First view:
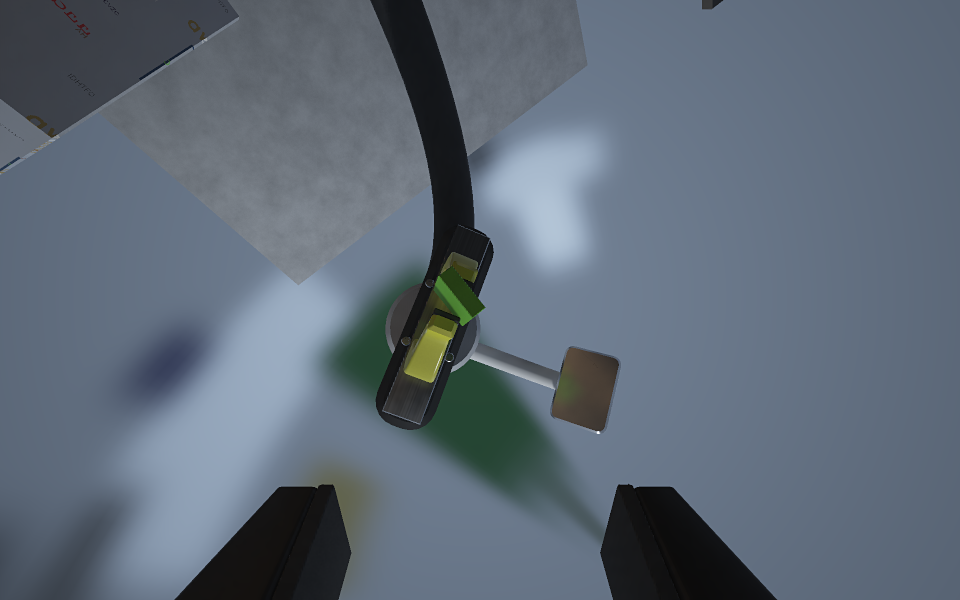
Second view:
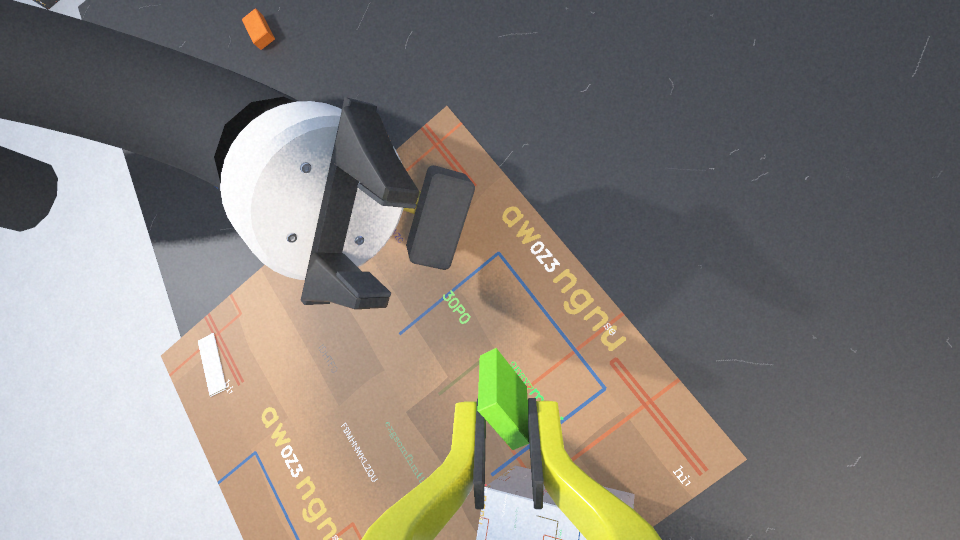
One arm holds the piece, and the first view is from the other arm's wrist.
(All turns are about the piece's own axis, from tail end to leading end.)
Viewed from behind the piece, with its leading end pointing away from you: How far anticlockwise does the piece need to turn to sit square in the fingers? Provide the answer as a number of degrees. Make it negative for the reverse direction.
-30
